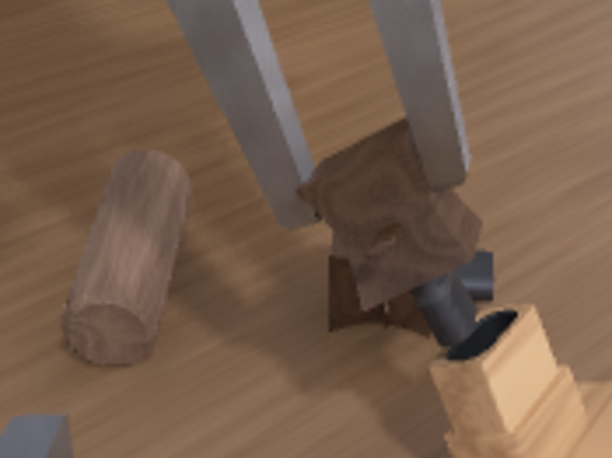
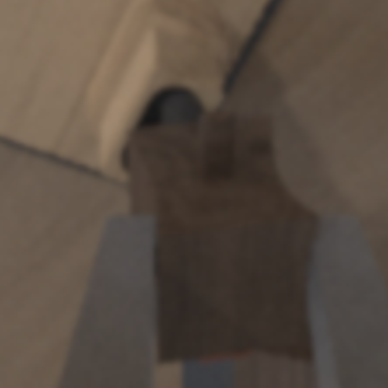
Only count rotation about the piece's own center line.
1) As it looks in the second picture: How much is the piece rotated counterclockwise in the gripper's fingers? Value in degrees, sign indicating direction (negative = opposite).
0
